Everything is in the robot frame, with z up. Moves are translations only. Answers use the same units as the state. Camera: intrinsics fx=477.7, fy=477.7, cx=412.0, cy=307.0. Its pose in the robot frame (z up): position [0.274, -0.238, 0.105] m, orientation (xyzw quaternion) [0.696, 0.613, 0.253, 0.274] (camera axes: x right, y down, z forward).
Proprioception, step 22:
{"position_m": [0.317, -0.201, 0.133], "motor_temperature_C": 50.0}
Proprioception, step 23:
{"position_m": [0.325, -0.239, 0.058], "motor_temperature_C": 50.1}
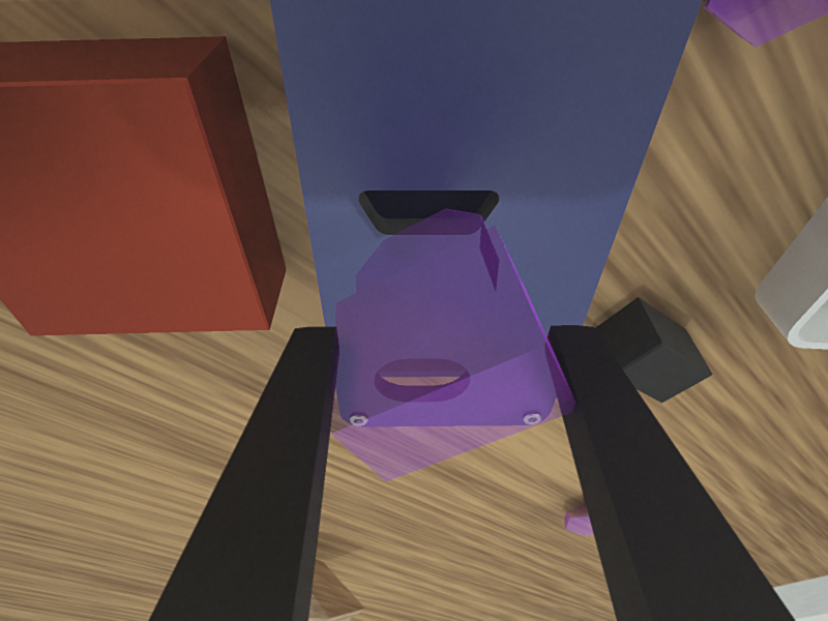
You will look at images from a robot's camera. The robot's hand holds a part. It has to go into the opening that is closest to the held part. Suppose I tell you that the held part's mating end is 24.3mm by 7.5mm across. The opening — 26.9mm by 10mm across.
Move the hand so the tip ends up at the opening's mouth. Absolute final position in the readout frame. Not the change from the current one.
[0.324, -0.237, 0.054]
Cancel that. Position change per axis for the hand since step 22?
[0.008, -0.038, -0.075]
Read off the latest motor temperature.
50.1 C
